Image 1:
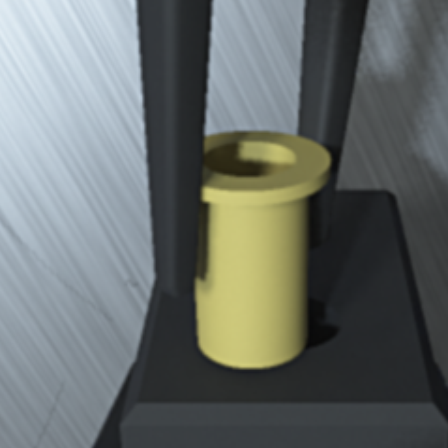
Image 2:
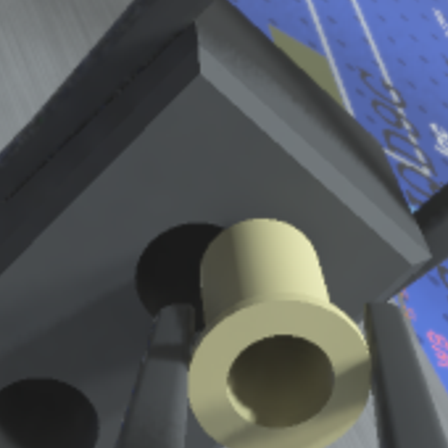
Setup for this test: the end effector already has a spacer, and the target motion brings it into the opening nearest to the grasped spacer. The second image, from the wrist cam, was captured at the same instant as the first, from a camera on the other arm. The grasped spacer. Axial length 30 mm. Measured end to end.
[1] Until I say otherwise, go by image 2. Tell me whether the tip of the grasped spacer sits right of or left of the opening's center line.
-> right
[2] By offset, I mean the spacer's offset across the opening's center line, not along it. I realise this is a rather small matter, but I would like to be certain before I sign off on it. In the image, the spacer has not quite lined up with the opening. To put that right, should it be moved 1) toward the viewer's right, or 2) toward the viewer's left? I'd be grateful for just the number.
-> 2
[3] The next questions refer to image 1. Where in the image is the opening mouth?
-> x=288, y=321
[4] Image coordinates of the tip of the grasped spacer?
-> x=252, y=337
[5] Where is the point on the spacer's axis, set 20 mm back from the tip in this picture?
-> x=250, y=222
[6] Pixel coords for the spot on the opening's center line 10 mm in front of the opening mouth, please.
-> x=288, y=268
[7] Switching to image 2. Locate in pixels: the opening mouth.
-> x=196, y=278
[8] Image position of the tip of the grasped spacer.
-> x=259, y=273
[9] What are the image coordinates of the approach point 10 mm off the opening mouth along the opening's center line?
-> x=199, y=311
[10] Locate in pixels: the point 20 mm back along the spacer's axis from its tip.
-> x=273, y=342
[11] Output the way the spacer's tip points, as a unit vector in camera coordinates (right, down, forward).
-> [-0.11, -0.44, 0.89]
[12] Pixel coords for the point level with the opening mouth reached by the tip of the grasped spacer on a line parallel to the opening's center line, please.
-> x=258, y=269
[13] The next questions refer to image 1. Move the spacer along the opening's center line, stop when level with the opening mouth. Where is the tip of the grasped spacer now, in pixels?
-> x=252, y=344
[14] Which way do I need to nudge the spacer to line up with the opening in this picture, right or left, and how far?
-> Right, 5.7 mm
